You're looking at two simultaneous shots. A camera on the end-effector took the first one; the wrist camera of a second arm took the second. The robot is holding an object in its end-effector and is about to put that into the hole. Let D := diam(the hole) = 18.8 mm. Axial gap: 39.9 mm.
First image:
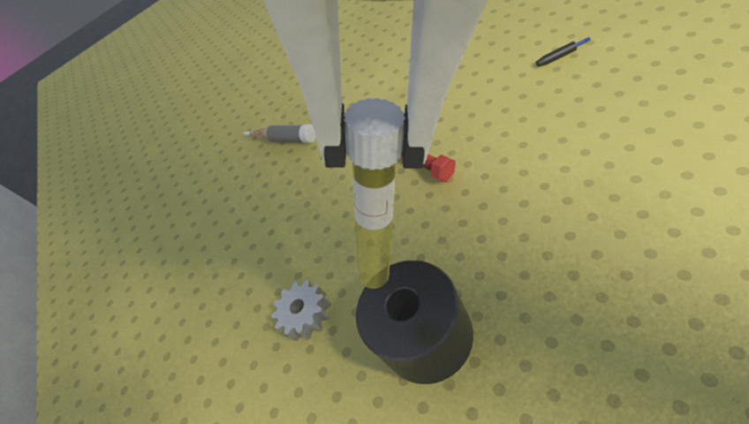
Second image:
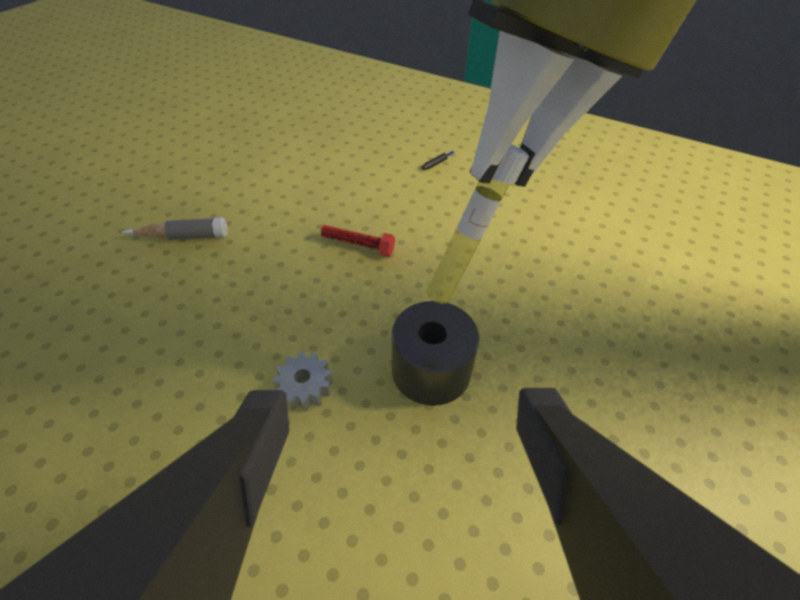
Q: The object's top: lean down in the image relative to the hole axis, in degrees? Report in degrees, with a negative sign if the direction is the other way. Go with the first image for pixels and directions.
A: -2

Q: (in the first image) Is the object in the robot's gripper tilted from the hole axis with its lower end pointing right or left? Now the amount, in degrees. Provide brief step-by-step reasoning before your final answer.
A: Lower end at (373, 275)
50 mm back along its center line: (373, 208)
If it were straight, that would be at (327, 216)
The difference has a component of 44.1 px right
At about 2.44 px/mm, that's 44.1 / 2.44 = 18.1 mm
Its top leans asin(18.1 / 50) = 21° that way, so its lower end points left
Answer: 21° left

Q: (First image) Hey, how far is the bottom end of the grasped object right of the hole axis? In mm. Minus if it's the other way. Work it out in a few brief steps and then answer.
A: Lower end at (373, 275), hole at (401, 303)
Gap along the axis ≈ 39.9 mm
Pushed straight in, it lands at (399, 309)
Its miss has a component of 2.8 px left
Scale that way ≈ 1.76 px/mm
Offset = 2.8 / 1.76 = 1.6 mm
Answer: -1.6

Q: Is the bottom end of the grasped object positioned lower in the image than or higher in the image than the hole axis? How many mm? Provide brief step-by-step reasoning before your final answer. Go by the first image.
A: Lower end at (373, 275), hole at (401, 303)
Gap along the axis ≈ 39.9 mm
Pushed straight in, it lands at (399, 309)
Its miss has a component of 4.9 px down in the image
Scale that way ≈ 1.69 px/mm
Offset = 4.9 / 1.69 = 2.9 mm
Answer: 2.9 mm lower
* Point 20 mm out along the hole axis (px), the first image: (389, 287)
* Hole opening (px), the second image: (432, 331)
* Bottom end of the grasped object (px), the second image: (437, 296)
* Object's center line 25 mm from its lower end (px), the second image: (454, 263)
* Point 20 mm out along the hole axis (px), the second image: (435, 313)
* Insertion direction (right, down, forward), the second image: [-0.01, 0.65, 0.76]
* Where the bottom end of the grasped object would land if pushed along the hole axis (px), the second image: (432, 335)
